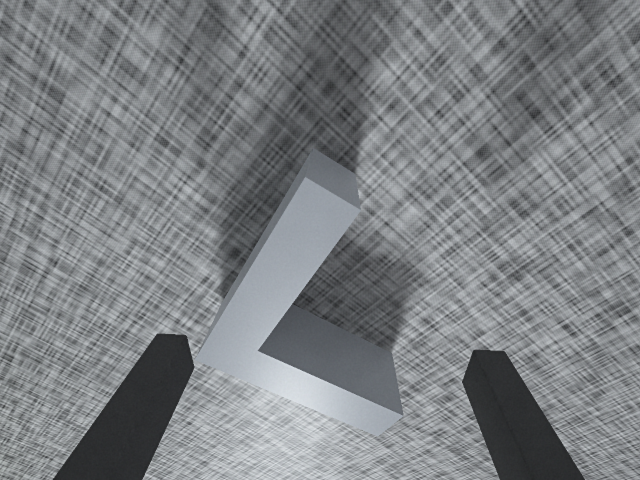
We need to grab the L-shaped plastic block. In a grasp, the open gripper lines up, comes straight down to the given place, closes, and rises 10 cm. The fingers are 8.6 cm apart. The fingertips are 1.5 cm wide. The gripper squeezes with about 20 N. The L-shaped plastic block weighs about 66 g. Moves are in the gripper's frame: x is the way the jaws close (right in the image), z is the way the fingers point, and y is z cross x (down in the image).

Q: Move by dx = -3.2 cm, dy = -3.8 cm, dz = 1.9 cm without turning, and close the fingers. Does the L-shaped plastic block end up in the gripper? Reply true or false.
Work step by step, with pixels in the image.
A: Open fingertips: [93, 213] and [370, 224]
Their height above the table: 2.0 cm
Way in: clear.
The fingers overlap it by 1.1 cm from their tips.
Width at the pads: 1.9 cm
Once gripped, the pads press on it head-on.
Weight: about 66 g
Center of mass: [298, 315], 4.2 cm horizontally from the middle of where it's gripped
The pads can hold that.
Answer: true
